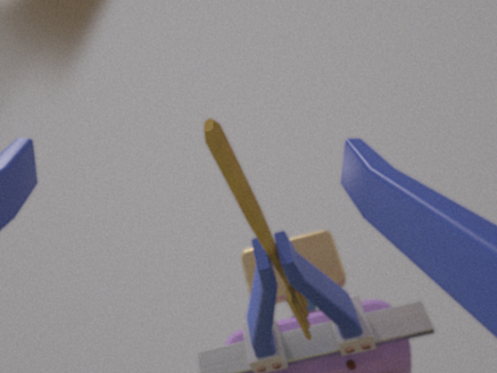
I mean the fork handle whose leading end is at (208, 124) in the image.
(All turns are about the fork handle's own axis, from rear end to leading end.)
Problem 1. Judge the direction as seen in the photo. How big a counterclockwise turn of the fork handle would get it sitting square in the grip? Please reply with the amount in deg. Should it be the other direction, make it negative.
10
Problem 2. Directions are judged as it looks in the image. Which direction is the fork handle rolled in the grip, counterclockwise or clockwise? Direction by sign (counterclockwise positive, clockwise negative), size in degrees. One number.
-10
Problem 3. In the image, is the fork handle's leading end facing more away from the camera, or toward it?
toward
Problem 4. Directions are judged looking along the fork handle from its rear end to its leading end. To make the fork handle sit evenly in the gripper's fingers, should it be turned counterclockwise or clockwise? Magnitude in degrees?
clockwise, 10°
